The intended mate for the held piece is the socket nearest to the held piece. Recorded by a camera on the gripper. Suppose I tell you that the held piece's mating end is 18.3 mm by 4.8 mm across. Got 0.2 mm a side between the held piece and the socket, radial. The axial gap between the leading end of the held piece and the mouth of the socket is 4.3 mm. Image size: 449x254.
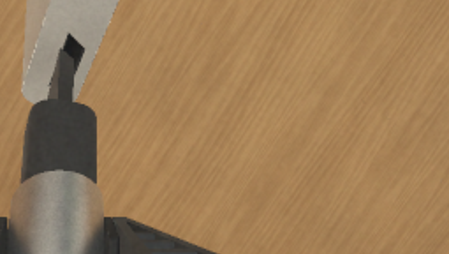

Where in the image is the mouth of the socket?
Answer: [68, 62]
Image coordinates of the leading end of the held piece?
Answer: [61, 72]
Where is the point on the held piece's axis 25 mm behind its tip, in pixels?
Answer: [59, 136]
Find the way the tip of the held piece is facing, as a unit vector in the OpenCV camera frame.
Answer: [0.02, -0.79, 0.61]
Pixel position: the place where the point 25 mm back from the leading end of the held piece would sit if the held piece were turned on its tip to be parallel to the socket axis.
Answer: [61, 137]
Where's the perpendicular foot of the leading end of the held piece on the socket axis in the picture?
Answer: [68, 72]
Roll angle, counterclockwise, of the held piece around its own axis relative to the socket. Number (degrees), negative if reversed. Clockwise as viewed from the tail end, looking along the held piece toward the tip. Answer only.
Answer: 5
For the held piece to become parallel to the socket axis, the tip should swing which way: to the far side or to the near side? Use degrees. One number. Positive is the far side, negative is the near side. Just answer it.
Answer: 0
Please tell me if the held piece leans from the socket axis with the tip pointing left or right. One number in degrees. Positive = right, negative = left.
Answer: 1
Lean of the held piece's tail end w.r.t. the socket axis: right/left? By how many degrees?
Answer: 1° left
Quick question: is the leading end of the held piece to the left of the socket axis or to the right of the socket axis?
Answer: left
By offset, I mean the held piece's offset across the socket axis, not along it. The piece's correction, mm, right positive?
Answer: 2.0 mm
